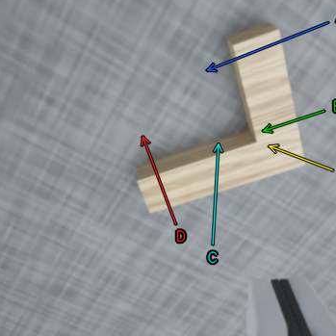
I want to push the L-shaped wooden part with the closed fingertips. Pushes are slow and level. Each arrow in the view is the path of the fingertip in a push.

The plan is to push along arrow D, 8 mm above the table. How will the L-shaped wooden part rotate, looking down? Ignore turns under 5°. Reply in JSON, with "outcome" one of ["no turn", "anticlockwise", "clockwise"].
{"outcome": "clockwise"}
